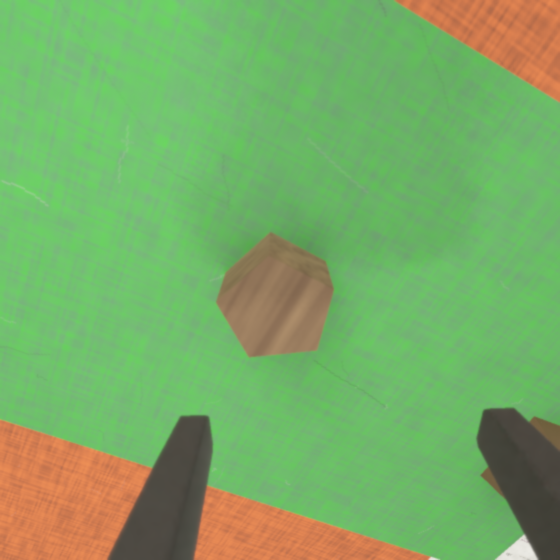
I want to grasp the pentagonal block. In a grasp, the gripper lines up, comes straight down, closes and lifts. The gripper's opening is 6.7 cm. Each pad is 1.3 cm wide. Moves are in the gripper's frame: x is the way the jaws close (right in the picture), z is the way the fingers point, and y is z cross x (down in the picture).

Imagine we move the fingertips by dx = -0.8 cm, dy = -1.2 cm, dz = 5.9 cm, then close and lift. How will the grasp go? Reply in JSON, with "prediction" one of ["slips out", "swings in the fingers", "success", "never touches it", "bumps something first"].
{"prediction": "never touches it"}
